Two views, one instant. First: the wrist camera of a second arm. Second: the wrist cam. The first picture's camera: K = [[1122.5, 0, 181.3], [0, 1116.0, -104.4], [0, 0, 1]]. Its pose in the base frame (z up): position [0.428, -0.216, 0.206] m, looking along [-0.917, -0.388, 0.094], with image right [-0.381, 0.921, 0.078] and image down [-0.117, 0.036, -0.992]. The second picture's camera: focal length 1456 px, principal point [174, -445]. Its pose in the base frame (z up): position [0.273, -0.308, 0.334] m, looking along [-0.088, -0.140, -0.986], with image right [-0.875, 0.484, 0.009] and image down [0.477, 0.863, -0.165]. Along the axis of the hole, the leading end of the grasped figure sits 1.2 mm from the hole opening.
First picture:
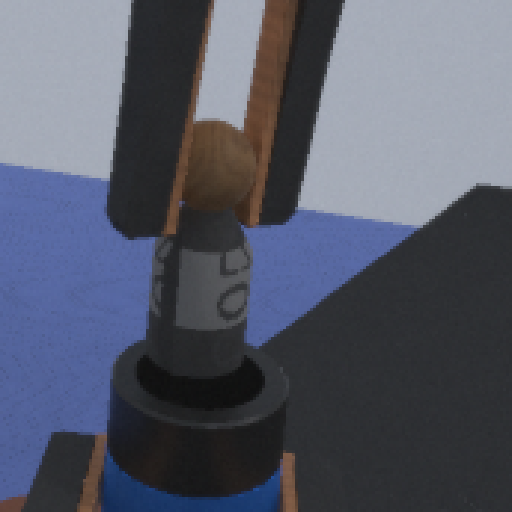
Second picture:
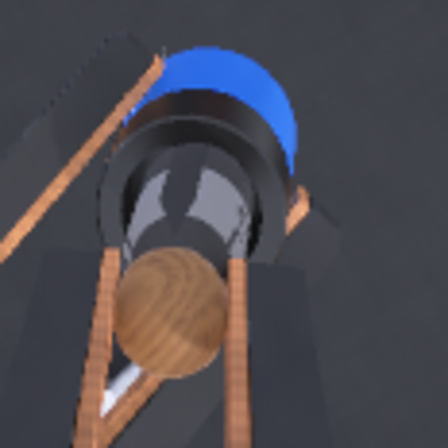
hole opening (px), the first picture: [199, 374]
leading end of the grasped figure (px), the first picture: [194, 354]
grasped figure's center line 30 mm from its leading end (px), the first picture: [214, 125]
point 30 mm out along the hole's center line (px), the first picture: [218, 140]
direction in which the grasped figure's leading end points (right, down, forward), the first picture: [-0.08, 0.99, 0.12]
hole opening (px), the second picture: [191, 213]
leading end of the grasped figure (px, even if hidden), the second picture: [197, 196]
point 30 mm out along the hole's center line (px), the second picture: [156, 355]
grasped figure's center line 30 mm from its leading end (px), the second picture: [164, 340]
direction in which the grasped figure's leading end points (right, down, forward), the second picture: [0.12, 0.00, 0.99]
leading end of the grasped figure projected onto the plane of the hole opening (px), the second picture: [199, 192]
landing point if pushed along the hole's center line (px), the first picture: [193, 363]

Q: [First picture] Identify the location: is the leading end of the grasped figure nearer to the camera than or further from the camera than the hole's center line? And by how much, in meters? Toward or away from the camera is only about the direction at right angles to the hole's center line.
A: further, 0.002 m

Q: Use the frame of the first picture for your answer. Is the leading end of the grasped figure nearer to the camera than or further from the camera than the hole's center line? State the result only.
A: further

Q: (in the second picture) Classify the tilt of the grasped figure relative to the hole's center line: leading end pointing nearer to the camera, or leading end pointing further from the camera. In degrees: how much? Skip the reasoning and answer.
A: nearer, 0.9°
